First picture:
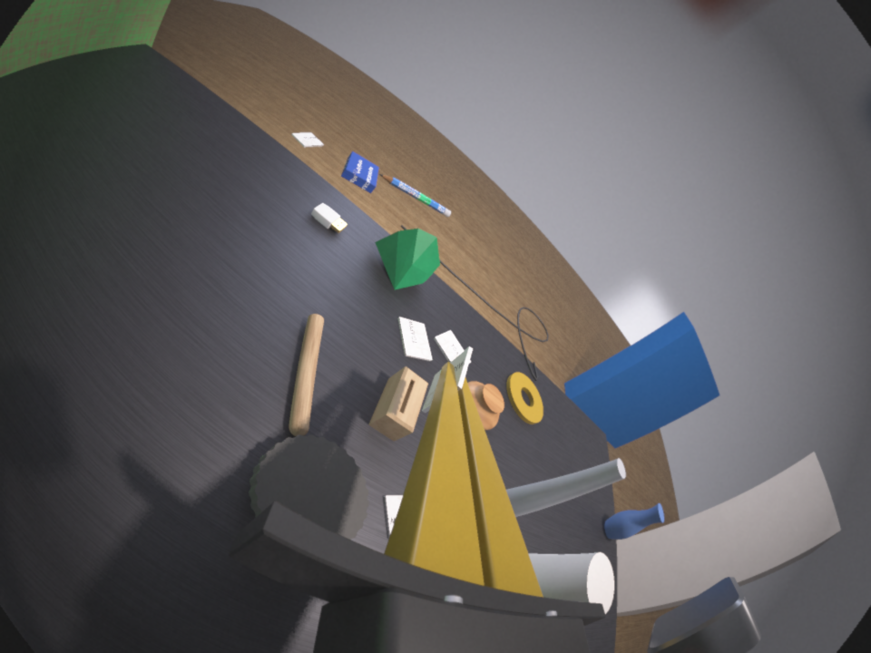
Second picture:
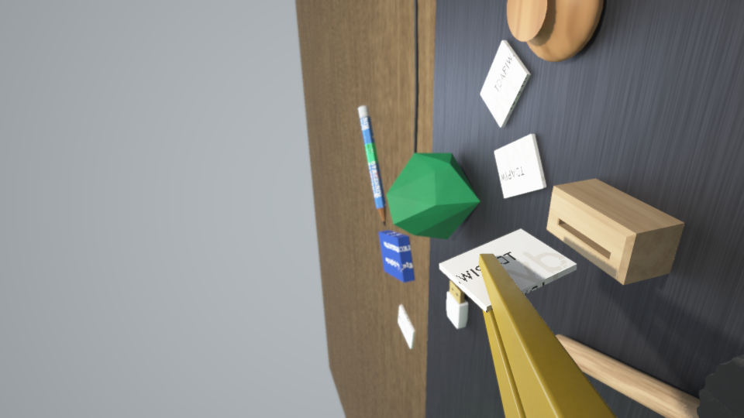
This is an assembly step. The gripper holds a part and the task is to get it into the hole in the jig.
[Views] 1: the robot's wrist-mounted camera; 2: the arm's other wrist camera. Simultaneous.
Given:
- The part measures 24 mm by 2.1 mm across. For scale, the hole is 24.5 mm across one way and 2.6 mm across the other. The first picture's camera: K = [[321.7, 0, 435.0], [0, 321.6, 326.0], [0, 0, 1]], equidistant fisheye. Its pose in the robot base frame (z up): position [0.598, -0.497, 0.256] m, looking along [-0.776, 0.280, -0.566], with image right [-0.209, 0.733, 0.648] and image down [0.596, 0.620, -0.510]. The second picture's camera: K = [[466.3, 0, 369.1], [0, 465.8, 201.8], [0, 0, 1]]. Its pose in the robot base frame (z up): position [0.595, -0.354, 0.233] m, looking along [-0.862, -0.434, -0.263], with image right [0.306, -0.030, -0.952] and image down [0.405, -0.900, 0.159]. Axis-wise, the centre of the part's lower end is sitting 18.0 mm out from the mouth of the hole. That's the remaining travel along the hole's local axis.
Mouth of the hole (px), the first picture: [407, 395]
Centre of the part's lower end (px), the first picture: [430, 393]
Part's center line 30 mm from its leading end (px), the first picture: [463, 368]
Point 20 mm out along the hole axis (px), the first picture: [430, 381]
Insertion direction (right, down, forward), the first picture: [-0.65, 0.51, 0.57]
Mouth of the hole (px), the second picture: [581, 238]
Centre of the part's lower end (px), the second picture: [547, 247]
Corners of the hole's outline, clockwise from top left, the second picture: [558, 218], [609, 252], [608, 259], [557, 225]
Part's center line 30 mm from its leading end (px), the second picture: [466, 284]
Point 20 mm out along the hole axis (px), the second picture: [530, 249]
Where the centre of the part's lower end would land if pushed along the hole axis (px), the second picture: [594, 237]
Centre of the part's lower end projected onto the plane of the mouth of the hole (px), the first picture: [409, 405]
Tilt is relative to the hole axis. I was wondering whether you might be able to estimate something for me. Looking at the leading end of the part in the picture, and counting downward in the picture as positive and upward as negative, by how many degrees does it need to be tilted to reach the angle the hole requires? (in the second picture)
+10°
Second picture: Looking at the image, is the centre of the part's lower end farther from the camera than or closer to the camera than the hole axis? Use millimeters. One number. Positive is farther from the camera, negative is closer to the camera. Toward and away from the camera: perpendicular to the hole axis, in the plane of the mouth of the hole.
-6
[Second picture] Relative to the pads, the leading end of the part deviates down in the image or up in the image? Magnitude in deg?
Up, 8°
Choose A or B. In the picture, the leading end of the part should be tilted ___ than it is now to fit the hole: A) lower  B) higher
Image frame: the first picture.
B
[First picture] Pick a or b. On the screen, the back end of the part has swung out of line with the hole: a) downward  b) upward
b
